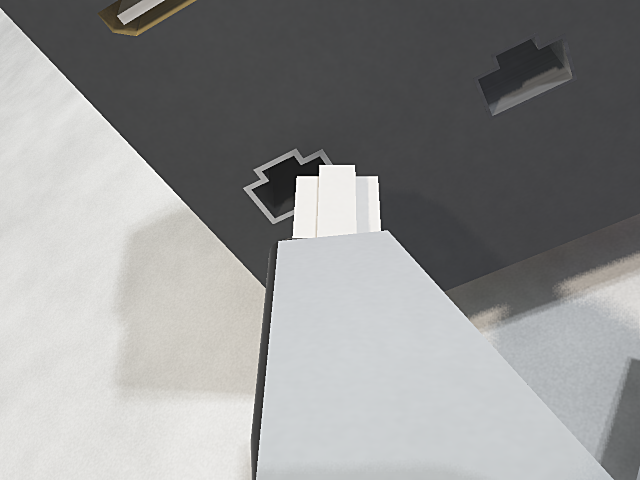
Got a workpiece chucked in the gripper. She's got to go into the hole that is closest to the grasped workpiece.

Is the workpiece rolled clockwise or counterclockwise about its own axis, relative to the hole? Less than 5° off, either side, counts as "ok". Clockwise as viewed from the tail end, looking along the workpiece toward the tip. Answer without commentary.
clockwise
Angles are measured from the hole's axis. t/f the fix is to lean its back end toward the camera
true
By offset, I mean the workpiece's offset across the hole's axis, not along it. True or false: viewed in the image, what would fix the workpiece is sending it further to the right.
False
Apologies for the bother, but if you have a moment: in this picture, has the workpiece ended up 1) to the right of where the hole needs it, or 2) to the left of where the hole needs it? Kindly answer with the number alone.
1
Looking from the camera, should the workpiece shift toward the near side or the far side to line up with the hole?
Far side
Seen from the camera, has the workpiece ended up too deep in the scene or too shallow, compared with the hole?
Too shallow
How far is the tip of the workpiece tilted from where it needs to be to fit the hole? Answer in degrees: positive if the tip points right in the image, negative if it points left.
+7.1°
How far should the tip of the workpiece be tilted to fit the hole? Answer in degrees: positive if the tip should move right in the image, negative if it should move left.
-7.1°
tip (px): (337, 191)
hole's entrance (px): (296, 188)
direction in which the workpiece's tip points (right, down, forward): [0.02, -0.75, 0.66]
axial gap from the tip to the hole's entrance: 0.6 cm
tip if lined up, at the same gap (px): (299, 214)
